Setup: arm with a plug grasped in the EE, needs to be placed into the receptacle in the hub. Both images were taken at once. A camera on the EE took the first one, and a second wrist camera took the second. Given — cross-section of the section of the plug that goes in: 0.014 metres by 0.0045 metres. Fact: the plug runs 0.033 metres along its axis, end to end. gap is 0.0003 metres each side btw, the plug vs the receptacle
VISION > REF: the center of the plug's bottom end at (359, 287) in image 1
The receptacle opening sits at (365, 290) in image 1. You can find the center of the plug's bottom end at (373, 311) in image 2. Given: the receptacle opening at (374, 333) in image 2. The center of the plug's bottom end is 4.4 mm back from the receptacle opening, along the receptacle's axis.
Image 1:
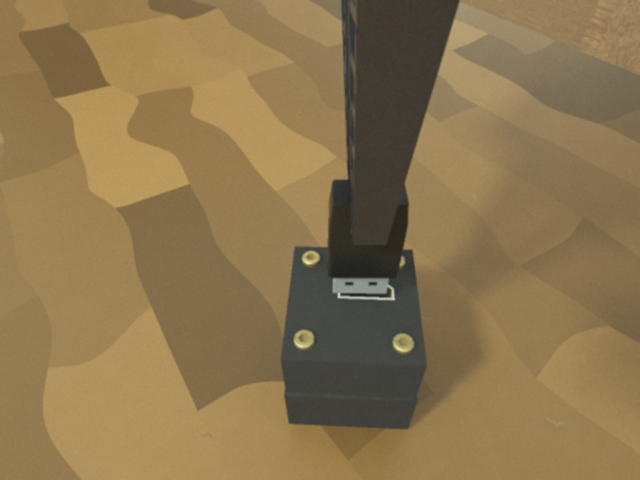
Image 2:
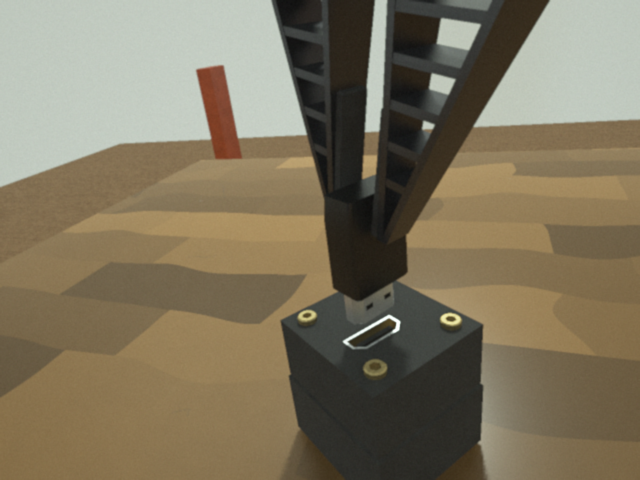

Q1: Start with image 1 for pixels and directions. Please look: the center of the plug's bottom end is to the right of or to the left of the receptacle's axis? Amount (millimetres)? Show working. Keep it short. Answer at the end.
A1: Leading end at (359, 287), receptacle at (365, 290)
Gap along the axis ≈ 4.4 mm
Pushed straight in, it lands at (358, 296)
Its miss has a component of 6.7 px to the left
Scale that way ≈ 3.6 px/mm
Offset = 6.7 / 3.6 = 1.9 mm
So: left, 1.9 mm
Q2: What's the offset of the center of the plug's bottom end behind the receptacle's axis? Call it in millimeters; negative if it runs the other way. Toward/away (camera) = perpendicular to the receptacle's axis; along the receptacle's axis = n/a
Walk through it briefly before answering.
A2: Image 1: leading end at (359, 287), receptacle at (365, 290)
Image 2: leading end at (373, 311), receptacle at (374, 333)
Let g be the gap along the axis, d the offset away from image 1's camera, and s the offset to the right in image 1
s ≈ -1.9 mm
In image 1 it looks 0.6 mm out along the axis: 0.6 g + 0.8 d + 0.01 s = 0.6
In image 2 it looks 5.4 mm out along the axis: 0.79 g - 0.5 d - 0.34 s = 5.4
Solving: g = 4.4 mm, d = -2.5 mm
So: -2.5
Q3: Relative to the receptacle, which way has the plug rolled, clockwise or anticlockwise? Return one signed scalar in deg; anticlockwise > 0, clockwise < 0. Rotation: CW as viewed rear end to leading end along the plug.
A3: 3
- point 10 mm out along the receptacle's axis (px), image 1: (368, 267)
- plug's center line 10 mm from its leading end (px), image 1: (362, 262)
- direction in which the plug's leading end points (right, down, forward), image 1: [0.00, 0.70, 0.72]
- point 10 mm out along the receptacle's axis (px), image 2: (372, 299)
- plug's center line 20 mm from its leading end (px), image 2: (367, 241)
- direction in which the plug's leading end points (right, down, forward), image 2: [0.12, 0.89, 0.44]
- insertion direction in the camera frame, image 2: [0.12, 0.90, 0.42]
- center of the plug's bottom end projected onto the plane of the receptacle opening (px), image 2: (374, 325)
